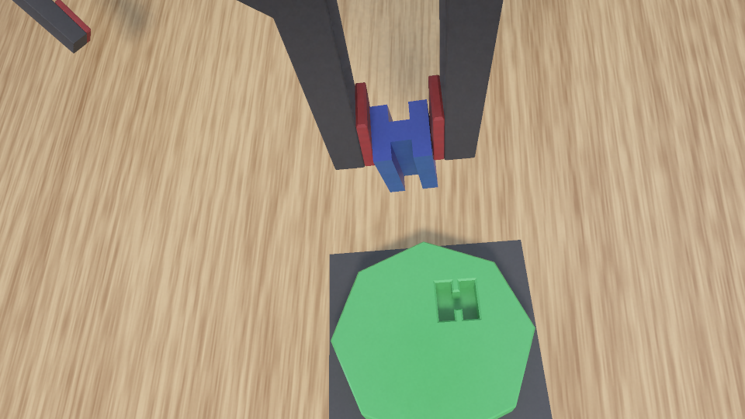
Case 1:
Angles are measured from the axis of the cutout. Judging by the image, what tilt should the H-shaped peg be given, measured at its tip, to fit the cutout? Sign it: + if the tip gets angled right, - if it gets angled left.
-2.3°
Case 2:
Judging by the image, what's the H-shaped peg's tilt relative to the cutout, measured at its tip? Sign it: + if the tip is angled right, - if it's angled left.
2.3°
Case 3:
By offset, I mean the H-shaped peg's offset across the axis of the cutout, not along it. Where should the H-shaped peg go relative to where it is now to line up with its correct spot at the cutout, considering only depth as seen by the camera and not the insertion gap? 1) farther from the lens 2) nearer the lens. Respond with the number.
2
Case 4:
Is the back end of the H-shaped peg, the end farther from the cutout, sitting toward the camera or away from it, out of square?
Toward the camera
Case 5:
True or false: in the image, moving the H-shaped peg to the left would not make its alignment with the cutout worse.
False
